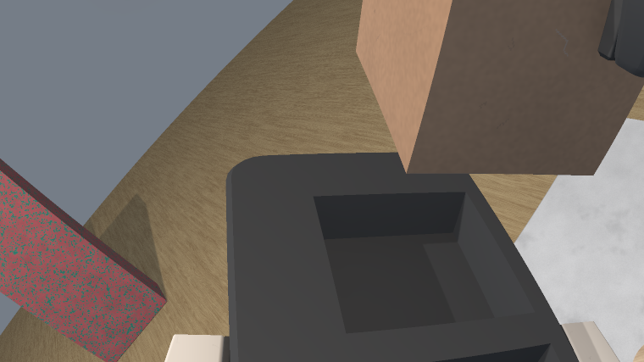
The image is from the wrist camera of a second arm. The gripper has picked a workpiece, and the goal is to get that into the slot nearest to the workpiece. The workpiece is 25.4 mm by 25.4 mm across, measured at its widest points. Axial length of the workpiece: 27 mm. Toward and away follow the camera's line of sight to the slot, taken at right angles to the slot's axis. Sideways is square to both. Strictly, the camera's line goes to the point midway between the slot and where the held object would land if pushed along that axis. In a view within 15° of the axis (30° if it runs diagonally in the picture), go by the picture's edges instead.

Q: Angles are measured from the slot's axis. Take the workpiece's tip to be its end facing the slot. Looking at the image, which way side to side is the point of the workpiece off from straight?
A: Left

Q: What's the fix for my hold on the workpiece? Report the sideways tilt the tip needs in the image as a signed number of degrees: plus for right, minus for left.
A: 4.5°

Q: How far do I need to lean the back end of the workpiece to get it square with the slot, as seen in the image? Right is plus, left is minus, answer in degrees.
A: -4.5°

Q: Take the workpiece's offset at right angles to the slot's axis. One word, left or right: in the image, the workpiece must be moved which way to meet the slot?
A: left

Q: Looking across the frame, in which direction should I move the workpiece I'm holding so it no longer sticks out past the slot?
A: To the left.

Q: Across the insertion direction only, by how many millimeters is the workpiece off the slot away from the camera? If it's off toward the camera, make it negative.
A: +5.5 mm

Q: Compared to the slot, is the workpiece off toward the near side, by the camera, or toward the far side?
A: Toward the far side, 5.5 mm.

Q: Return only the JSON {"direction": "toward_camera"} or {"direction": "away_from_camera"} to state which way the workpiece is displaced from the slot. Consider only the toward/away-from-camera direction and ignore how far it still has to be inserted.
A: {"direction": "away_from_camera"}

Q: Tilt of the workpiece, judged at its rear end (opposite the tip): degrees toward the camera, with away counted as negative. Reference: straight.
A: 7.8°

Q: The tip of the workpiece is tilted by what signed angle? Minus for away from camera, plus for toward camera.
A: -7.8°

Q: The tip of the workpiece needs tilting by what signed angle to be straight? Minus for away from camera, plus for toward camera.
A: +7.8°
